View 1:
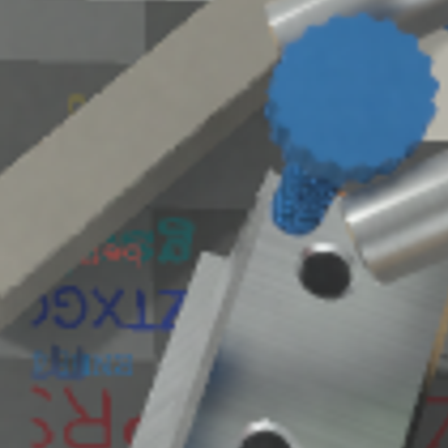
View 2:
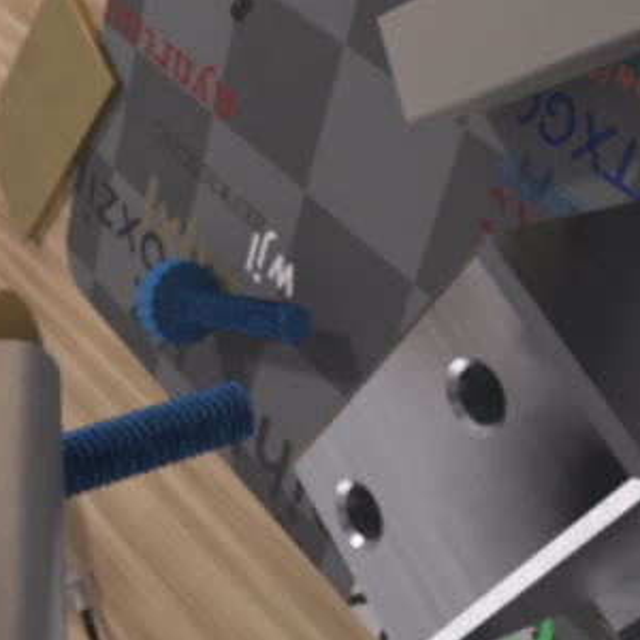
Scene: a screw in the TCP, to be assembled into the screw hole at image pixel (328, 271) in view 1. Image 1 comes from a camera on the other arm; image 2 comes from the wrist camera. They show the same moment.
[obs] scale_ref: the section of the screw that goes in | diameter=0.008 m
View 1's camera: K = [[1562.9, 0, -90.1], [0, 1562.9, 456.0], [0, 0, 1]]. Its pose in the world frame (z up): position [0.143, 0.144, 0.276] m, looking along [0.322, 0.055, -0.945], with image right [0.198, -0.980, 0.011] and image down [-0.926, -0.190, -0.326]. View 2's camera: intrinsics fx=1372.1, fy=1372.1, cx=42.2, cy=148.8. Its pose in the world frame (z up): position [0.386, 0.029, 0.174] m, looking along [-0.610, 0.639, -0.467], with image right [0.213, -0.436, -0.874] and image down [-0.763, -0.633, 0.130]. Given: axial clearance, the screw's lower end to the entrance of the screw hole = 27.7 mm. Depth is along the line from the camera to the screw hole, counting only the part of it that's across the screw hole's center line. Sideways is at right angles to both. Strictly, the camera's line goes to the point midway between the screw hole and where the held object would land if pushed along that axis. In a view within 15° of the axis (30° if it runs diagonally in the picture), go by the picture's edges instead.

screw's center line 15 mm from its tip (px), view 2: (133, 443)
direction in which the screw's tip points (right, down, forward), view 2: [0.93, -0.22, 0.31]
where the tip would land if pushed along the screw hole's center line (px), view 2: (404, 365)
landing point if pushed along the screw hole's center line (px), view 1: (254, 292)
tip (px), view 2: (241, 409)
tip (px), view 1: (296, 210)
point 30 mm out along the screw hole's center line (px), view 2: (290, 451)
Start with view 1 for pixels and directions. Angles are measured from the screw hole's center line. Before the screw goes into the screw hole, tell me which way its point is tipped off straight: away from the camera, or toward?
Away
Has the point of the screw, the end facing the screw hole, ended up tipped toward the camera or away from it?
Away from it
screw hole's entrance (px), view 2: (475, 396)
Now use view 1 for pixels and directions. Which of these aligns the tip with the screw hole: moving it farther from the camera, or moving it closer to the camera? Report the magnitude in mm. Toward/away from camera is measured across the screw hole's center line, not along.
9.5 mm farther
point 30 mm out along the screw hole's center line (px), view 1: (382, 179)
